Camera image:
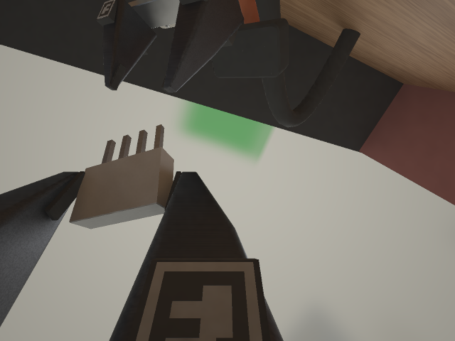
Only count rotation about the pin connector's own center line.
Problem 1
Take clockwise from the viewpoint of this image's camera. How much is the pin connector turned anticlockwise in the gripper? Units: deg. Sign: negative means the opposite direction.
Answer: 17.4
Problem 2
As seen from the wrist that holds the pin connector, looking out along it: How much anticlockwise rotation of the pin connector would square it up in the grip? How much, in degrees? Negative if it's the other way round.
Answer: -17.4
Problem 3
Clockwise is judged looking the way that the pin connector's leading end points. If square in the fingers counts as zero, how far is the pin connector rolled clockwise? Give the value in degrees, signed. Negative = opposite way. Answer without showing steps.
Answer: -17.4
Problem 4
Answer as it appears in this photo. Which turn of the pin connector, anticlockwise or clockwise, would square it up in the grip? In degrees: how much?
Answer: 17.4° clockwise
